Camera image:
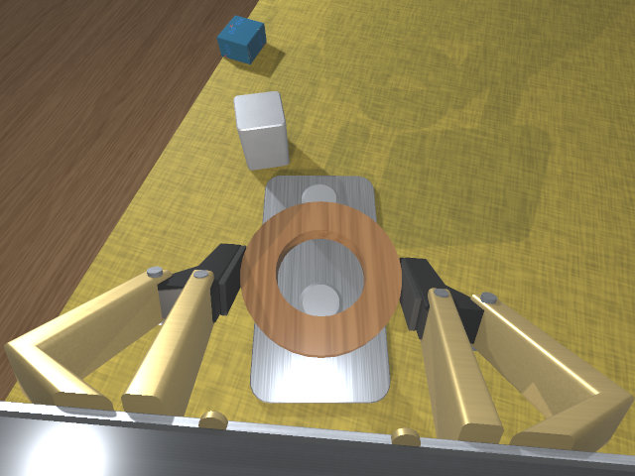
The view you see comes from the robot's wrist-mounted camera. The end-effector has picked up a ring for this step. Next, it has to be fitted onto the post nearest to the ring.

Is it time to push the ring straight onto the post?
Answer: Yes. It's lined up and straight, so guide it straight on.
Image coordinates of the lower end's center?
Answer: [320, 277]
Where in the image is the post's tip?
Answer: [321, 302]
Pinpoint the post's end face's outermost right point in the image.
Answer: [339, 302]
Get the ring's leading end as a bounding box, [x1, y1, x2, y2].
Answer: [244, 212, 396, 357]
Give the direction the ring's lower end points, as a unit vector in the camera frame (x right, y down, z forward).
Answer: [-0.02, 0.43, 0.90]
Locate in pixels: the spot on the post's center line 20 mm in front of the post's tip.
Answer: [322, 291]
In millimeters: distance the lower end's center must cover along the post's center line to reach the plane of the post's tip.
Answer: Unclear when looking along the axis: roughly 34 to 53 mm. A look from the side would help.
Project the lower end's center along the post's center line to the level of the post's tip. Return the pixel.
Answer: [318, 304]
